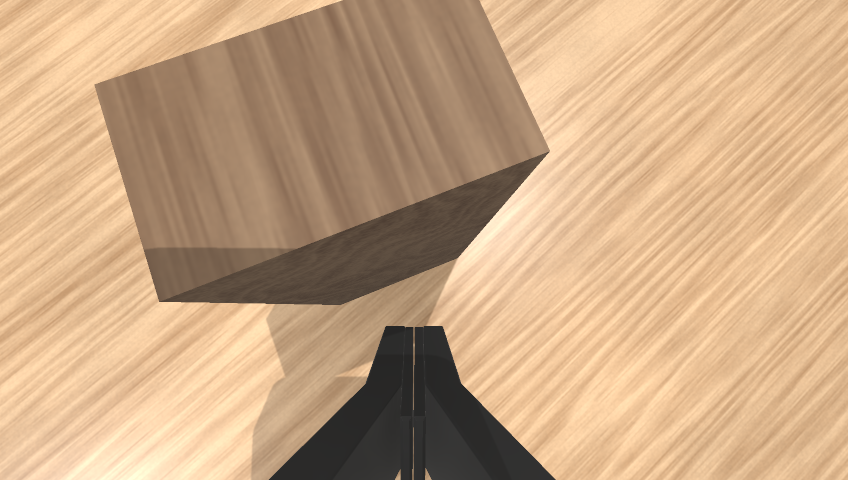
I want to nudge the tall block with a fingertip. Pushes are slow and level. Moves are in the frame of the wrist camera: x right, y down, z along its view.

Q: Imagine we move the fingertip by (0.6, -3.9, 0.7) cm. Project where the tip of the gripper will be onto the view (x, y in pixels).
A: (439, 191)

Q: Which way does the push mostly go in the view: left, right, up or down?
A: up

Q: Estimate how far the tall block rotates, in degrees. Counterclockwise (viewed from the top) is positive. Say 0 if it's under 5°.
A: 31

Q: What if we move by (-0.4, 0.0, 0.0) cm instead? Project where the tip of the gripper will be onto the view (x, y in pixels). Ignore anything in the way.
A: (397, 362)

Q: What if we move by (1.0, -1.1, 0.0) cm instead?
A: (457, 312)

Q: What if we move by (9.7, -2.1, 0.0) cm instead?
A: (840, 267)
